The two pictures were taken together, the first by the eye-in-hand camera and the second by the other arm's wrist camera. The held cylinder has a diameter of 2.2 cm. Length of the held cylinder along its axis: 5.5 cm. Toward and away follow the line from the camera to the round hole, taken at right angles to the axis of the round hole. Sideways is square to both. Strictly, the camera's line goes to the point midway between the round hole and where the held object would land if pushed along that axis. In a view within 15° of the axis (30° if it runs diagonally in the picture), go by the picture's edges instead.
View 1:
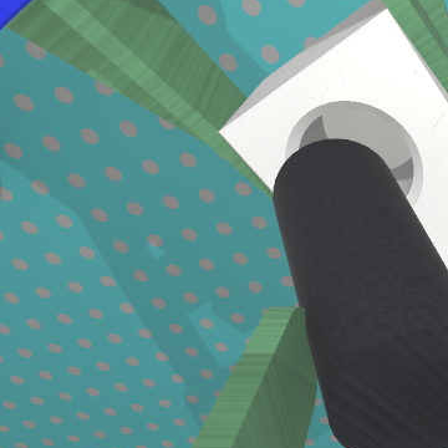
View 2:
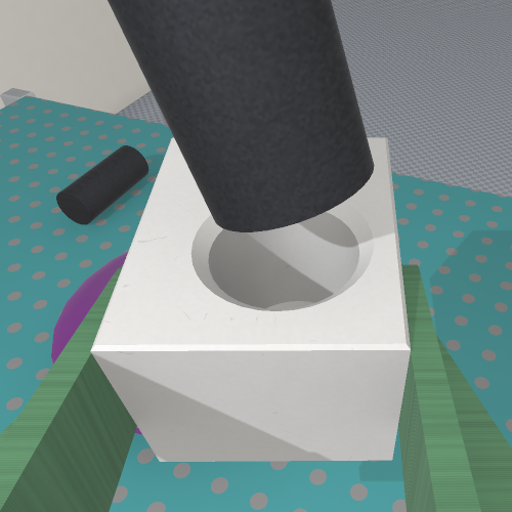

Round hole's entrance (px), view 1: (355, 170)
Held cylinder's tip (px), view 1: (336, 198)
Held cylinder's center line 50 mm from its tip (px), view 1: (409, 375)
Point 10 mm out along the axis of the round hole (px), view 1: (346, 193)
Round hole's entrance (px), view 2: (283, 242)
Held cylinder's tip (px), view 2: (292, 186)
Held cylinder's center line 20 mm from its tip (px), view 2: (231, 20)
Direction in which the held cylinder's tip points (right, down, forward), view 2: [0.27, 0.77, 0.58]
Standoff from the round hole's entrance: 10.0 mm
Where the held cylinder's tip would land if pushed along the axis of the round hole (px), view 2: (297, 243)
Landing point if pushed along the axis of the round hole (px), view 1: (345, 175)
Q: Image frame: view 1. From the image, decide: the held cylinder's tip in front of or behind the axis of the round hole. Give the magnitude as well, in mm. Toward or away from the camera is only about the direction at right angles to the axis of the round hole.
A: Behind, 1.6 mm
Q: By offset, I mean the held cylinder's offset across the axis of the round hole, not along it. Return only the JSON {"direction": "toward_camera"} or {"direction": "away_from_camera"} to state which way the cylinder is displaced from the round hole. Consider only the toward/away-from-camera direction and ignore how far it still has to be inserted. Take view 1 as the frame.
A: {"direction": "away_from_camera"}
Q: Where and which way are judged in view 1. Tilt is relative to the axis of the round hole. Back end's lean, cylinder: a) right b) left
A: a
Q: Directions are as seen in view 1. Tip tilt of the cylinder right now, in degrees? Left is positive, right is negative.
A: +19°
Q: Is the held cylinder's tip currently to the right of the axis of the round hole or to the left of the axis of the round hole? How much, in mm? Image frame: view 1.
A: Left, 1.3 mm
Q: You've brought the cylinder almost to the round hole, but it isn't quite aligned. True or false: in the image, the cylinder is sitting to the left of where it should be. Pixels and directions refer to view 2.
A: False
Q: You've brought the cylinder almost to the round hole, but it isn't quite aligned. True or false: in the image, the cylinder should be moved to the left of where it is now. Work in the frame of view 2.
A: True
